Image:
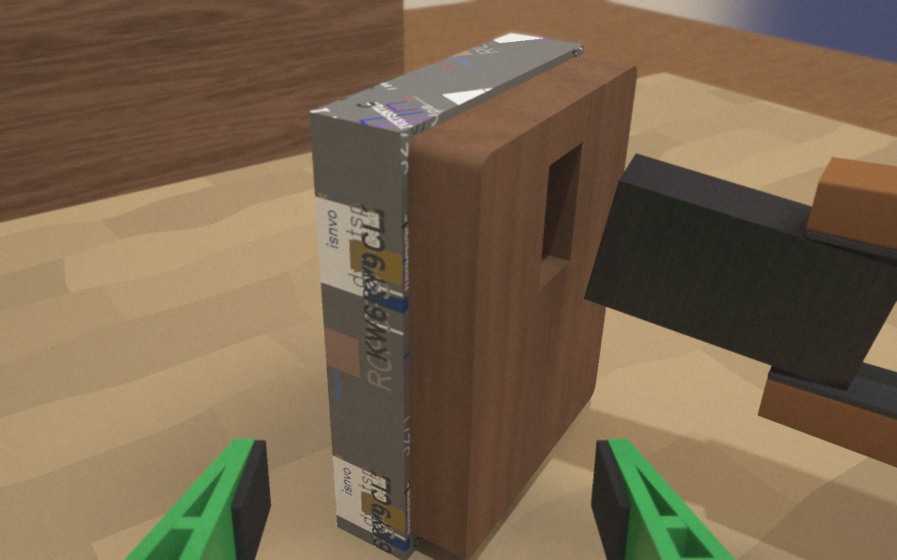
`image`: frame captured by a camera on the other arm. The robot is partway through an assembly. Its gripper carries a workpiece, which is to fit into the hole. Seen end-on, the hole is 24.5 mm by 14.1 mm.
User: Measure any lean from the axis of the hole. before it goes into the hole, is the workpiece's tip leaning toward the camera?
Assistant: yes
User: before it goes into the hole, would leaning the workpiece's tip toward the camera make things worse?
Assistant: yes
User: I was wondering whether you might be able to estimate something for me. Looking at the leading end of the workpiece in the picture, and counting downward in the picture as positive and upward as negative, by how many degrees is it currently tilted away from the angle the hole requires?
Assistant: -4°
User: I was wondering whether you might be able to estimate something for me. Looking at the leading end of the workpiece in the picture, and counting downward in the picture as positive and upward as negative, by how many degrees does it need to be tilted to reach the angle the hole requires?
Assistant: +4°
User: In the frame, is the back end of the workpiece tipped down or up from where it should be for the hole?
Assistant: down
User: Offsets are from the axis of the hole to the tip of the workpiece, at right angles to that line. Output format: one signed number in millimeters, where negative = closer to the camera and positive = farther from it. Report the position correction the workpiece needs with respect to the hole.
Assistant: -3.4
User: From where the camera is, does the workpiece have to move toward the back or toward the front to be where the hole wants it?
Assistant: front
